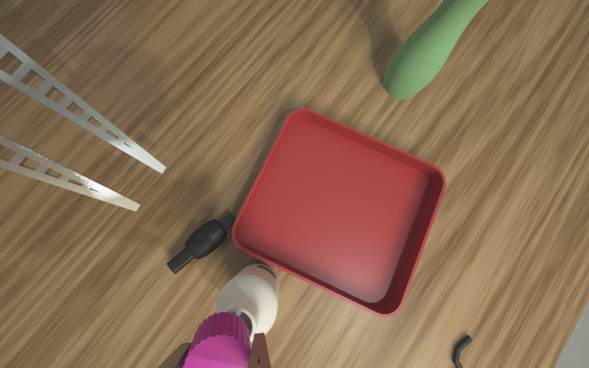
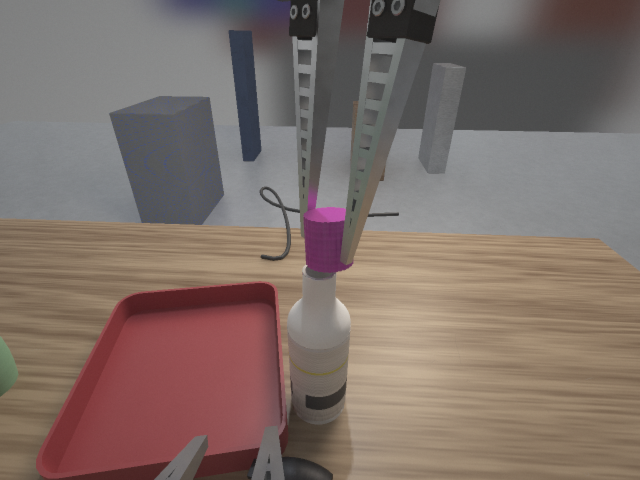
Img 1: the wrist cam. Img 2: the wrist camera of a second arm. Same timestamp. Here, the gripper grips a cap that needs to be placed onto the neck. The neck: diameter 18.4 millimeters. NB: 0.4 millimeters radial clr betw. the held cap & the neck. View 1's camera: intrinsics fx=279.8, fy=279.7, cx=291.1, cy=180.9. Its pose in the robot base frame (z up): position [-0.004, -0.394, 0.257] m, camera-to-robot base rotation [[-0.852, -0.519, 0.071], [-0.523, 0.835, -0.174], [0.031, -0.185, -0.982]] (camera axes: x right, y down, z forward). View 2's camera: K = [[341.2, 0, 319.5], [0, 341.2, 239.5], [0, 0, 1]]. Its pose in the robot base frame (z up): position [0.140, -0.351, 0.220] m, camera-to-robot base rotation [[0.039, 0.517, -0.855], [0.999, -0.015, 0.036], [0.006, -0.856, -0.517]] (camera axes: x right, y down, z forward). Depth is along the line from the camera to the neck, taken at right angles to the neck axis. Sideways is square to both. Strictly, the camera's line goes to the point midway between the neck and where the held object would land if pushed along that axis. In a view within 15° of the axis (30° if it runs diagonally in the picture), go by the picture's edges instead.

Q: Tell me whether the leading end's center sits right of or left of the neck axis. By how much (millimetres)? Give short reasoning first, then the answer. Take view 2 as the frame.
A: Leading end at (329, 261), neck at (319, 269)
Gap along the axis ≈ 7.2 mm
Pushed straight on, it lands at (329, 273)
Its miss has a component of 10.1 px right
Scale that way ≈ 1.88 px/mm
Offset = 10.1 / 1.88 = 5.4 mm
Answer: right, 5.4 mm
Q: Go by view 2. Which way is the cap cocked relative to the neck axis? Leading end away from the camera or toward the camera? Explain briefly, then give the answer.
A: Leading end at (329, 261)
20 mm back along its center line: (328, 225)
If it were straight, that would be at (330, 228)
The difference has a component of 3.1 px away from the camera
At about 0.98 px/mm, that's 3.1 / 0.98 = 3.2 mm
Its tail end leans asin(3.2 / 20) = 9° that way, so its leading end points toward the camera
Answer: toward
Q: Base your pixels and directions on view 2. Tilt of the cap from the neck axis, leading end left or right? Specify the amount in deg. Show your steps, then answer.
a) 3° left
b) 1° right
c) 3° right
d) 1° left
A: Leading end at (329, 261)
20 mm back along its center line: (328, 225)
If it were straight, that would be at (330, 228)
The difference has a component of 1.8 px left
At about 2.04 px/mm, that's 1.8 / 2.04 = 0.9 mm
Its tail end leans asin(0.9 / 20) = 3° that way, so its leading end points right
Answer: c
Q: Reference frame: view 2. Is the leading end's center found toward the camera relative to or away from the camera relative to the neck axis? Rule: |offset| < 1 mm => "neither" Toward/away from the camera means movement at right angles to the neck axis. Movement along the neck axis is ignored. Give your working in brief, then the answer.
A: View 2: leading end at (329, 261), neck at (319, 269)
View 1: leading end at (221, 340), neck at (236, 328)
Let g be the gap along the axis, d the offset away from view 2's camera, and s the offset to the right in view 2
s ≈ 5.4 mm
In view 2 it looks 4.2 mm out along the axis: 0.81 g + 0.59 d - 0.01 s = 4.2
In view 1 it looks -3.5 mm across the axis (right is positive): 0.99 d - 0.15 s = -3.5
Solving: g = 7.2 mm, d = -2.7 mm
Answer: toward
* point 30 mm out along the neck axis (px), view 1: (223, 354)
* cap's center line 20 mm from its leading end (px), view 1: (219, 362)
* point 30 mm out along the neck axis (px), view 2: (319, 220)
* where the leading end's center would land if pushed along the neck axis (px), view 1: (225, 334)
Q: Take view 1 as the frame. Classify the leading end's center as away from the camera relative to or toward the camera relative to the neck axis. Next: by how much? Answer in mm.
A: away, 5.0 mm
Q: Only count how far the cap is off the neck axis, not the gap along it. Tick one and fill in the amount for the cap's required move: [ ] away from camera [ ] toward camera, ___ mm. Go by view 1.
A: Toward camera, 5.0 mm
